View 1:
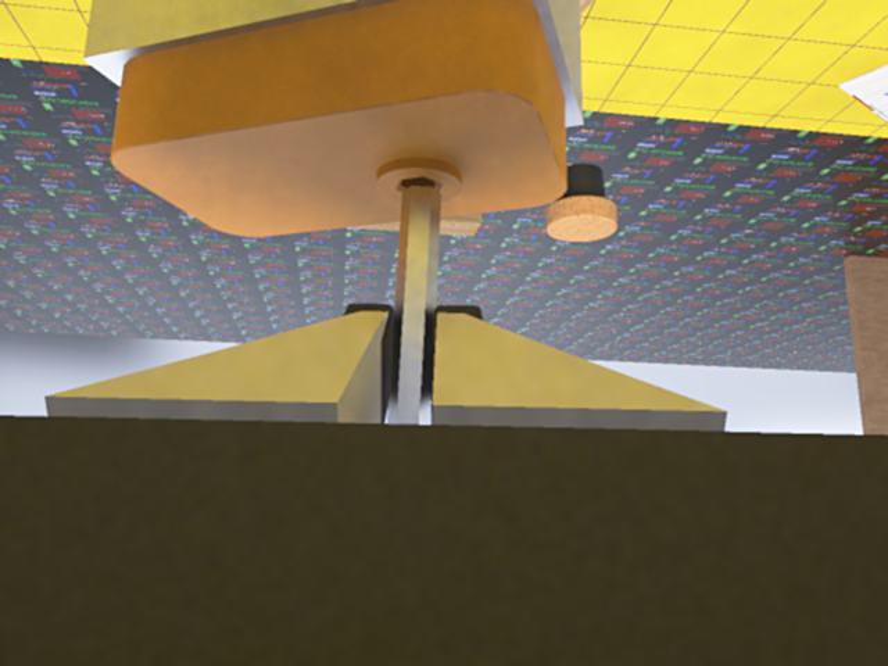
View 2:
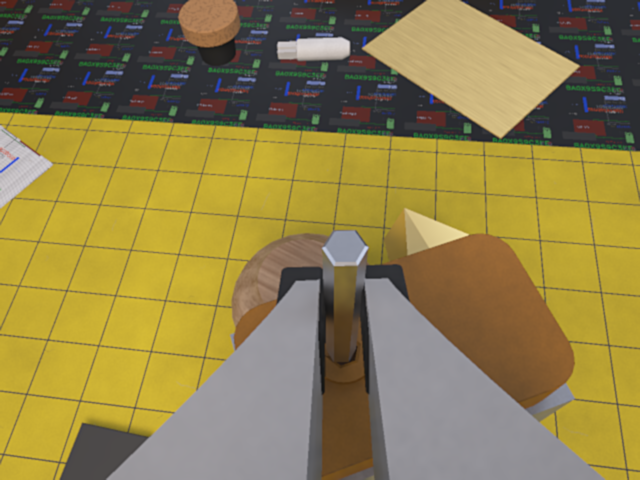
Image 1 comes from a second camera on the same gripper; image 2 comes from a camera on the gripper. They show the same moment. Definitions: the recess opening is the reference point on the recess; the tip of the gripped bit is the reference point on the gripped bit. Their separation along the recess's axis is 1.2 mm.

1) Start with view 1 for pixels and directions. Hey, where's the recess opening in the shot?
[418, 187]
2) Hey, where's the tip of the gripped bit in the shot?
[421, 191]
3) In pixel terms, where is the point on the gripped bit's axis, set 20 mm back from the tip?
[416, 280]
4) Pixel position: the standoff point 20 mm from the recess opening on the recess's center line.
[416, 276]
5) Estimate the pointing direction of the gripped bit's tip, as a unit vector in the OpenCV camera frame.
[0.05, -0.97, 0.26]
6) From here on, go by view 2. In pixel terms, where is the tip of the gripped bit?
[340, 349]
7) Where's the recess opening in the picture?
[343, 350]
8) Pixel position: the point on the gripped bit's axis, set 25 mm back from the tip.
[342, 319]
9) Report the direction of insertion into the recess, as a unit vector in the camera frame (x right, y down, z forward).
[0.06, 0.50, 0.87]
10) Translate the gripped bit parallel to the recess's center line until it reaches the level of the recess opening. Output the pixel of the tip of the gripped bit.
[340, 350]
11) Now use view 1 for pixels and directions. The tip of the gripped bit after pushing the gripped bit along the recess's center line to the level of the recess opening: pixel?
[422, 186]
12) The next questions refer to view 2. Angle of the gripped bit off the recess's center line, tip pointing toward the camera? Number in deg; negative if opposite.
-1
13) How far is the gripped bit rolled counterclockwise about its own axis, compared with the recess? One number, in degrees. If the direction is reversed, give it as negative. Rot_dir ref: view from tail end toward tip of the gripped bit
-19
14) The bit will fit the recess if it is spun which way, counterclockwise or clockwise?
counterclockwise
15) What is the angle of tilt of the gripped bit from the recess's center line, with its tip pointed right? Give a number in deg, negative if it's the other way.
-2
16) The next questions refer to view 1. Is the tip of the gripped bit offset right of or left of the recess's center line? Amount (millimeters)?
Right, 1 mm
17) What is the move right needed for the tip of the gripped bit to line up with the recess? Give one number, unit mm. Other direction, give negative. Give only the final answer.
-1
